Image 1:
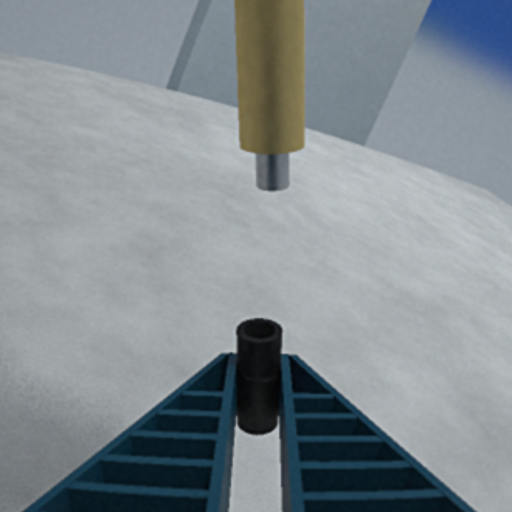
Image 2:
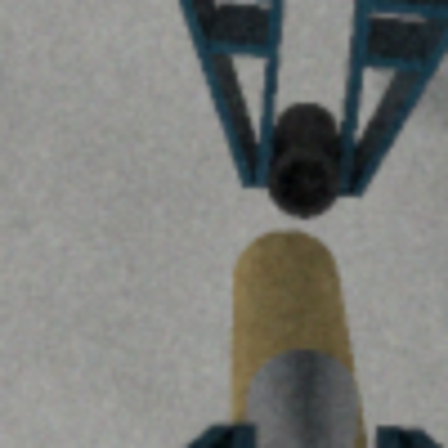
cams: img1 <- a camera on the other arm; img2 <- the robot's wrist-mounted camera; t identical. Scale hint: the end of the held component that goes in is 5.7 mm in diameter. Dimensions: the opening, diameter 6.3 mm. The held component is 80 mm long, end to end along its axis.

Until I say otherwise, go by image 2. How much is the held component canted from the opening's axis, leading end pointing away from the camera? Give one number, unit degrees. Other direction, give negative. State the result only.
+2
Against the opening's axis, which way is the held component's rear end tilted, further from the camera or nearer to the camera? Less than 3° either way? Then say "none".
none
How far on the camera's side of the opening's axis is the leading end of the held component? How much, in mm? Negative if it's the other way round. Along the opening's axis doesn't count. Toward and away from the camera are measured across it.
+0.4
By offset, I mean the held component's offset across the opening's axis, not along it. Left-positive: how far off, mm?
1.7 mm
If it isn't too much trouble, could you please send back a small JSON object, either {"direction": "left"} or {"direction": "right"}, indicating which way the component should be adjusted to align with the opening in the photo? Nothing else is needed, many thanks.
{"direction": "right"}
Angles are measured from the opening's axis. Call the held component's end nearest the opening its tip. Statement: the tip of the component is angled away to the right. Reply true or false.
false
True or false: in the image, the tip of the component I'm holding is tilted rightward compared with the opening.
False
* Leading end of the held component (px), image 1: (272, 186)
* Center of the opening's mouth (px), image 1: (259, 329)
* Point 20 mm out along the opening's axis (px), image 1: (261, 232)
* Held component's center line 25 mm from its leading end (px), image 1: (270, 38)
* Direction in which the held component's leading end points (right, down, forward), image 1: [0.02, 0.87, 0.50]
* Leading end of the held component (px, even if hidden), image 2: (284, 258)
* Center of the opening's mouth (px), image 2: (303, 183)
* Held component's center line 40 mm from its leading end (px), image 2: (295, 407)
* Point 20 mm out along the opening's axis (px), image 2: (301, 236)
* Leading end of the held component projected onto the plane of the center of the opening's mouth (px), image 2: (290, 179)
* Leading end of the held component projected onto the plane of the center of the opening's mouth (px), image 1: (268, 331)
